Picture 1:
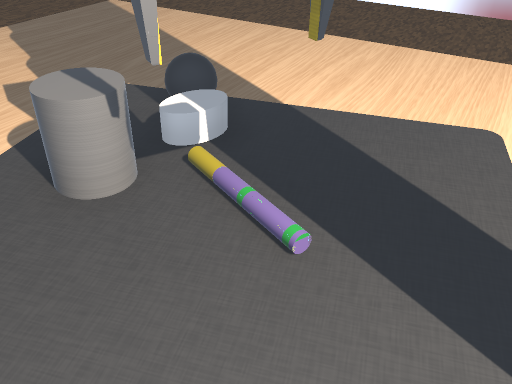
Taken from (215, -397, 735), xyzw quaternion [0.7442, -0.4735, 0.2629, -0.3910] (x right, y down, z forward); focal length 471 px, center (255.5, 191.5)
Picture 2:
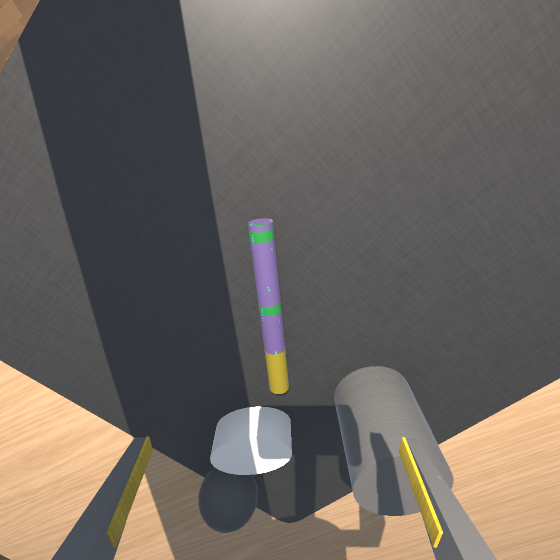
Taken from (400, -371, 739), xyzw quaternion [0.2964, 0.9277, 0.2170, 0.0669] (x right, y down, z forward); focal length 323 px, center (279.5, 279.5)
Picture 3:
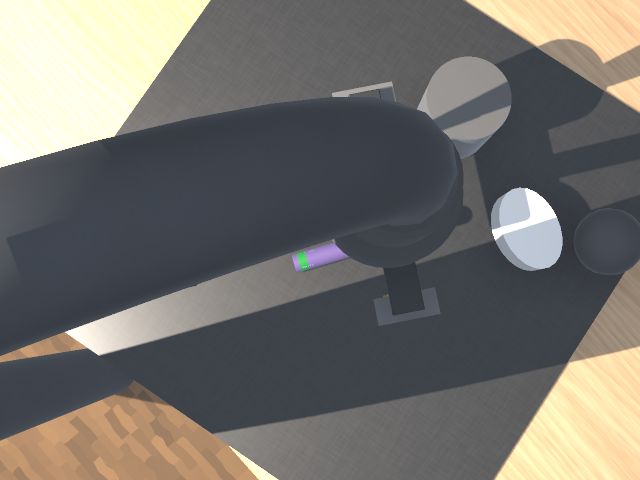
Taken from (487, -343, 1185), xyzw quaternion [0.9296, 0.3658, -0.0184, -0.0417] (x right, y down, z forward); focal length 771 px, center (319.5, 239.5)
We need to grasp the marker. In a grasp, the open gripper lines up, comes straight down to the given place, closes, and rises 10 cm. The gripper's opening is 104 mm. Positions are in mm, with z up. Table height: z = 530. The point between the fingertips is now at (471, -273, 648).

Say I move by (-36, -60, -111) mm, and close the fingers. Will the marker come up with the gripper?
No.

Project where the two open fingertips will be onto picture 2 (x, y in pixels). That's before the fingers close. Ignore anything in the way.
(185, 211) and (350, 213)
